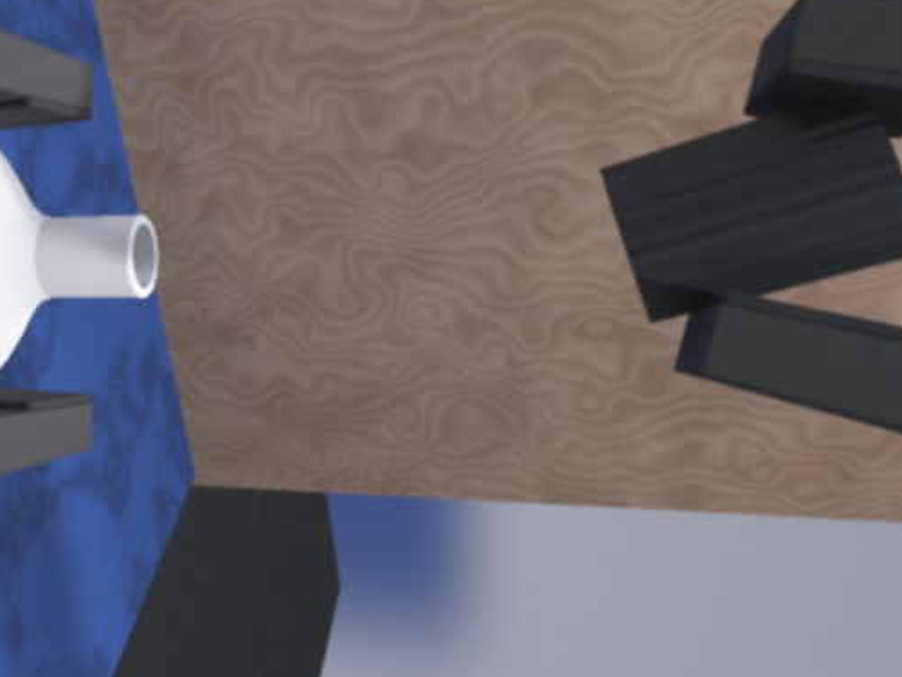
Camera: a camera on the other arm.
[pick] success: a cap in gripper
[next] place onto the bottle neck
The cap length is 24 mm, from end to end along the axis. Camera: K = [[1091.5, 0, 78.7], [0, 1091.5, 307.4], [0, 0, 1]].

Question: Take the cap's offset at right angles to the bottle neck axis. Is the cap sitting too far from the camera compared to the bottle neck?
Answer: No
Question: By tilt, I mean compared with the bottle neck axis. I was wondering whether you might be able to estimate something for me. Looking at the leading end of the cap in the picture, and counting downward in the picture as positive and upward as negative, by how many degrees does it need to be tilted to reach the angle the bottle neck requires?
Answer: -17°
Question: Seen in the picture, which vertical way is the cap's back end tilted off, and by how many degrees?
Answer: Up, 17°
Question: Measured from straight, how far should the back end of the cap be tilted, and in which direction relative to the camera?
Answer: 2°, away from the camera
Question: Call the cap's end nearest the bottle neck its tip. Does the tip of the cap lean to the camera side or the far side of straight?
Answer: It leans to the far side, by 2°.
